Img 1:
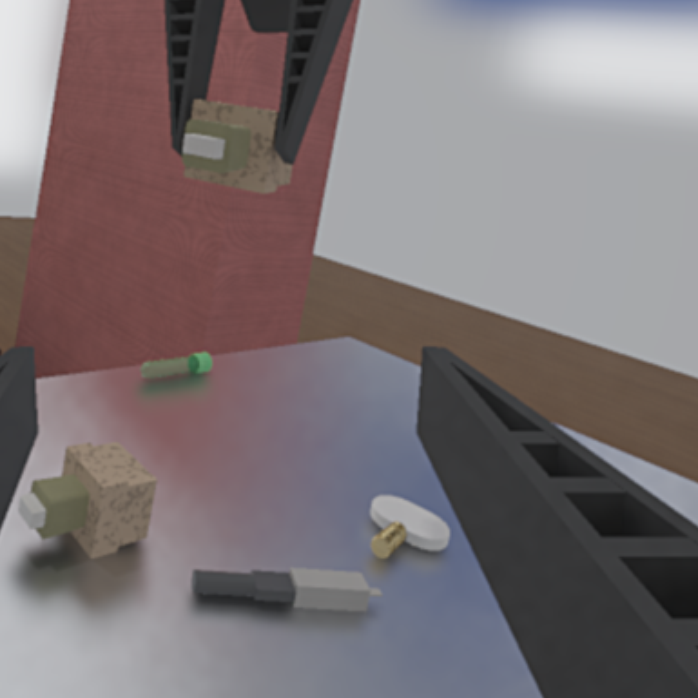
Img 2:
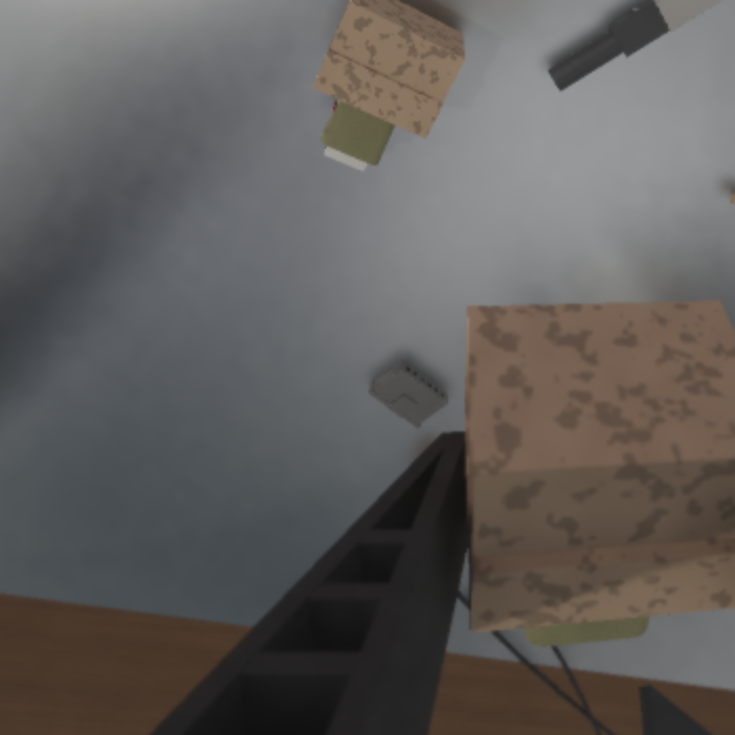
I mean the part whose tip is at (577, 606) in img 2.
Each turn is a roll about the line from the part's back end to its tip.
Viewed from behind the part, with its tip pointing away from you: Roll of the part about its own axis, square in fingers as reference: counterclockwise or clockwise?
Counterclockwise
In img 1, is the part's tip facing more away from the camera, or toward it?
Toward
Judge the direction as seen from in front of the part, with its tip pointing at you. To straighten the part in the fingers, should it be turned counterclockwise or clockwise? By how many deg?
8° counterclockwise
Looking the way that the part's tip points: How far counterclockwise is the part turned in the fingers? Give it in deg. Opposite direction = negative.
8
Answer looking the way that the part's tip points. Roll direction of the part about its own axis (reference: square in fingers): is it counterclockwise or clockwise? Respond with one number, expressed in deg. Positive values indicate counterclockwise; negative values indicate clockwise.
8
